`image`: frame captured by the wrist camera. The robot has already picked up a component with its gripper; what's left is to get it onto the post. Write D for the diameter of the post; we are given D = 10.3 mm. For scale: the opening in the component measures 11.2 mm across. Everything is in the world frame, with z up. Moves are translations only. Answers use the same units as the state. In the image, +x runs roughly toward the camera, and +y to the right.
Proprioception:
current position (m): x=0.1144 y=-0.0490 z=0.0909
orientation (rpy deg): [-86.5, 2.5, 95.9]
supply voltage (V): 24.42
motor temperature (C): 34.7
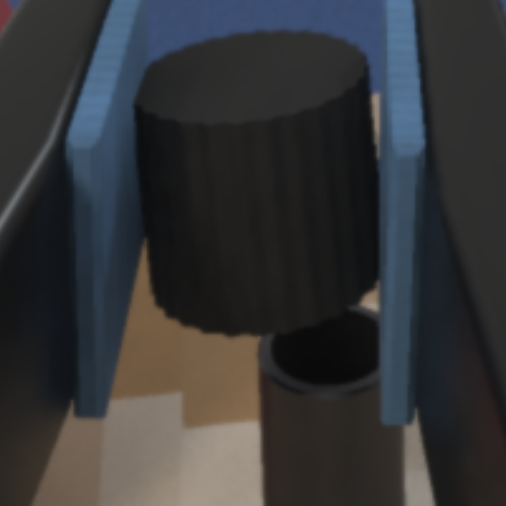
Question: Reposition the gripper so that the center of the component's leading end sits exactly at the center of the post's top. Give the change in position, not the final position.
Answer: x=-0.0025 y=0.0037 z=-0.0074

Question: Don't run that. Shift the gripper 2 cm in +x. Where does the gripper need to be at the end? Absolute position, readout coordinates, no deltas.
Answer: x=0.1344 y=-0.0490 z=0.0909

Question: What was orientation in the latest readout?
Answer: [-86.5, 2.5, 95.9]
